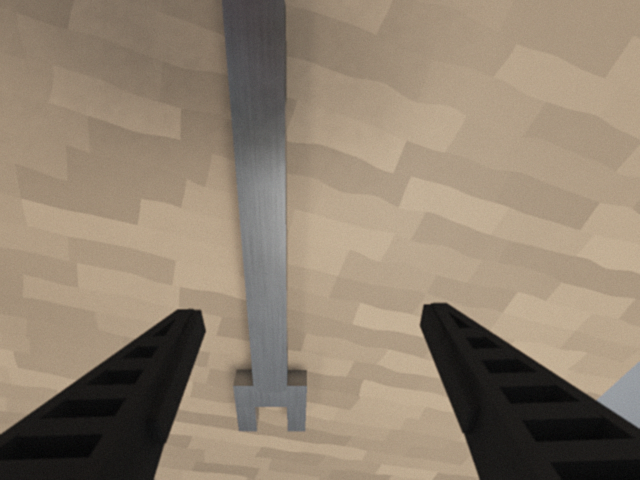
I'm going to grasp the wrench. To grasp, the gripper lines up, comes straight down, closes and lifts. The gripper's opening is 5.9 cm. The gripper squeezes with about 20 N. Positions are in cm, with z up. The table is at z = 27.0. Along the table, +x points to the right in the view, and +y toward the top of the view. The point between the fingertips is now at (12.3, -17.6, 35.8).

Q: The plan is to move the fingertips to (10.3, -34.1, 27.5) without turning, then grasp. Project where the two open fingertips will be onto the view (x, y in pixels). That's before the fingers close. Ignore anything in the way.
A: (244, 412) and (326, 410)

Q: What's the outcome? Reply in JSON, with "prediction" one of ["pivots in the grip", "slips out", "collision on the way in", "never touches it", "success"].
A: {"prediction": "collision on the way in"}
